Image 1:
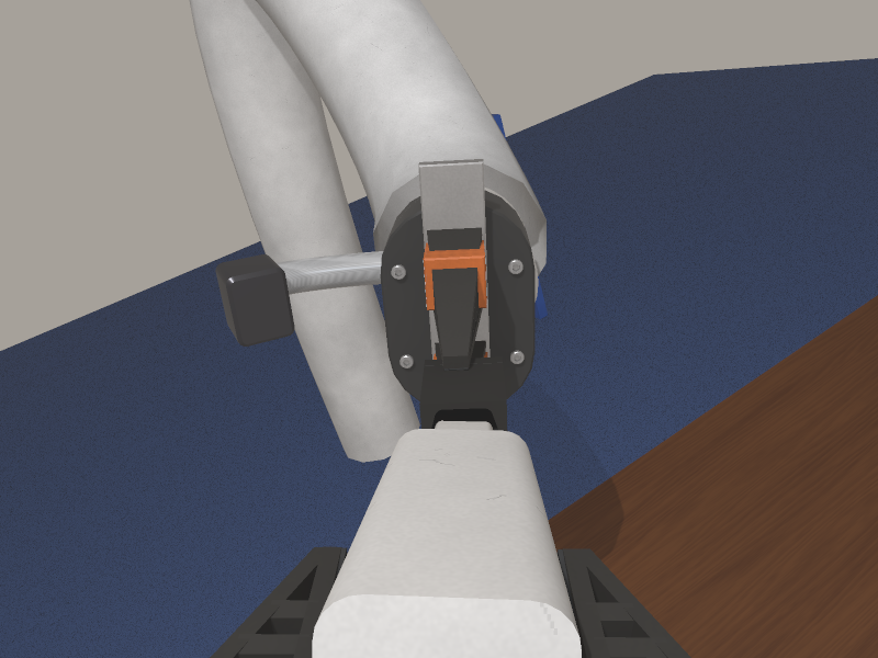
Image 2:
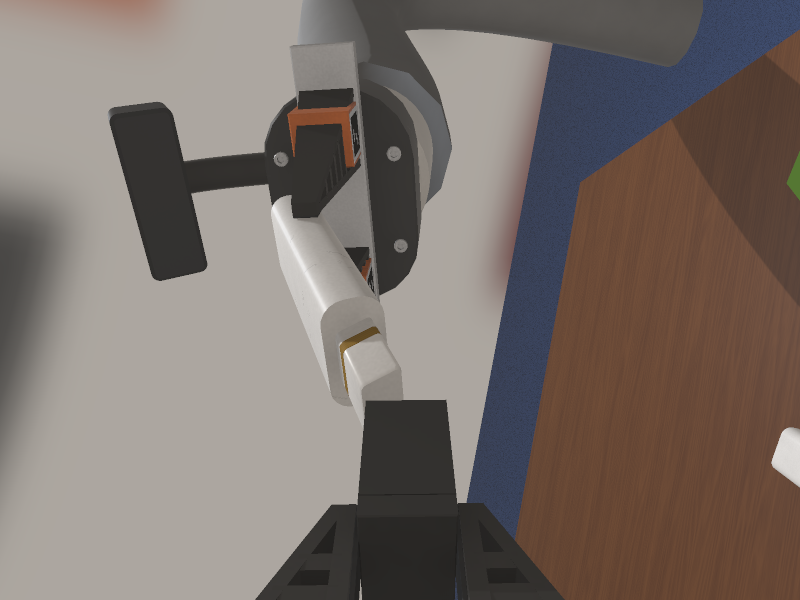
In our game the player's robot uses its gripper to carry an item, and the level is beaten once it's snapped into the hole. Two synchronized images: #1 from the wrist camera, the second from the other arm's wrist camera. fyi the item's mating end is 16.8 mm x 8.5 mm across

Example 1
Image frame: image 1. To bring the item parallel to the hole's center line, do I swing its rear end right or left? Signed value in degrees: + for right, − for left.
1
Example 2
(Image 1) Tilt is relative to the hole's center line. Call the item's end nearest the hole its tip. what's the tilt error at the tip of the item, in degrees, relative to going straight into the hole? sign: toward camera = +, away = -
-19°
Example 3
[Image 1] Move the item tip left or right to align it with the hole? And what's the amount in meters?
0.000 m
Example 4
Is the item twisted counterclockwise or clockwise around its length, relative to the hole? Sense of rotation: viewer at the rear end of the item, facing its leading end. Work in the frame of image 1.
Clockwise
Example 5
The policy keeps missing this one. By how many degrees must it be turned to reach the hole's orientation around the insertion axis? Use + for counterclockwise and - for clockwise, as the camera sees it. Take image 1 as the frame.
3°
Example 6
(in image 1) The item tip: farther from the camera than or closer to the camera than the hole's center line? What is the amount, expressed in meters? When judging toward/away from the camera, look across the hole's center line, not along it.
0.004 m closer
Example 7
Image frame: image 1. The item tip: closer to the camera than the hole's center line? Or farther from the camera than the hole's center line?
Closer
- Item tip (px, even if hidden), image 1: [463, 438]
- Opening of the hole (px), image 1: [464, 425]
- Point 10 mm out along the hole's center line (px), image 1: [464, 447]
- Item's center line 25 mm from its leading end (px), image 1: [461, 470]
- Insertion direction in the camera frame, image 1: [0.03, -0.42, 0.91]
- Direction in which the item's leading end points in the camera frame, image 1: [0.05, -0.11, 0.99]
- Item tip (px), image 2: [384, 407]
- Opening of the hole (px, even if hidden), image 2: [406, 450]
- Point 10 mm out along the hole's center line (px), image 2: [406, 414]
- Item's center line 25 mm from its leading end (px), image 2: [351, 342]
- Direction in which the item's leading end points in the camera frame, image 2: [0.32, 0.46, -0.83]
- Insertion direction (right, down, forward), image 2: [0.00, 0.48, -0.88]
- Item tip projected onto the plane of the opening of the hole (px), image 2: [382, 451]
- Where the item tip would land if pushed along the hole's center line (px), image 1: [463, 411]
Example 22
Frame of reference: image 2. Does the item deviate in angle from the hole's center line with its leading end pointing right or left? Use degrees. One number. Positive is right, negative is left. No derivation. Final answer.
19
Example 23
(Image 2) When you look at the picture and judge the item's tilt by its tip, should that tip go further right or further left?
The tip should go further left.
